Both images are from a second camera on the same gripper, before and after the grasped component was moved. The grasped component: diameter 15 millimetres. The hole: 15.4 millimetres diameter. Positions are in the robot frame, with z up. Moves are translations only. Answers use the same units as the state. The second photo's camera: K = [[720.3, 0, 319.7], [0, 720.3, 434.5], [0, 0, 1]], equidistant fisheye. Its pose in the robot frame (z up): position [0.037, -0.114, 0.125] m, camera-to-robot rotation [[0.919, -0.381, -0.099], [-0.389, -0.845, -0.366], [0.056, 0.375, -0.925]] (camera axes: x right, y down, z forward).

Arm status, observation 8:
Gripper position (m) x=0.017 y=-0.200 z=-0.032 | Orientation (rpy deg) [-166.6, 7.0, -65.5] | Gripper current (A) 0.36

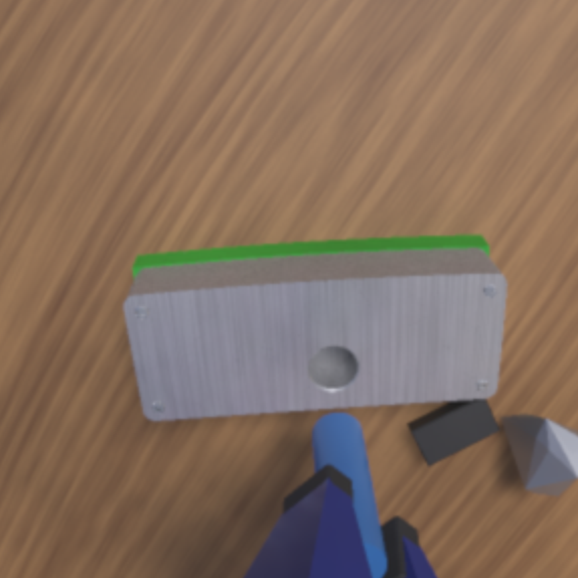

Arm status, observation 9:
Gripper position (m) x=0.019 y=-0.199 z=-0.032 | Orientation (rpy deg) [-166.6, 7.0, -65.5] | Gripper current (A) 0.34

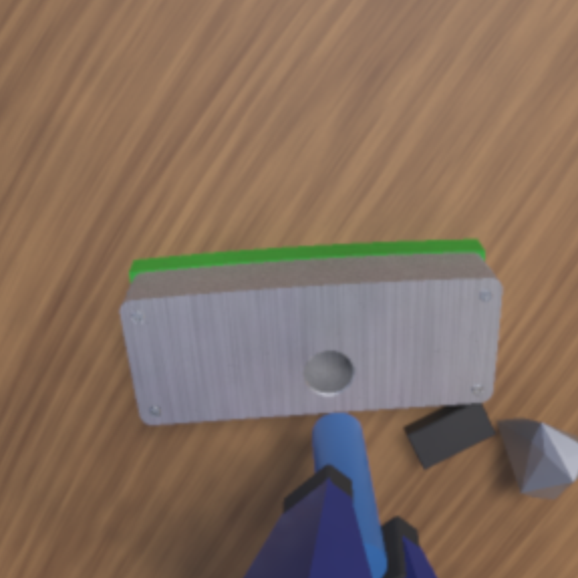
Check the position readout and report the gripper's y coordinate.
-0.199
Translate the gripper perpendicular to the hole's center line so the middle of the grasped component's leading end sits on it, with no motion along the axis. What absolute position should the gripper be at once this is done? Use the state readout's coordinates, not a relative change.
x=0.021 y=-0.193 z=-0.031
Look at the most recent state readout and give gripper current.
0.34 A
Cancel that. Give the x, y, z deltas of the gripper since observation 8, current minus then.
x=0.002 y=0.001 z=0.000
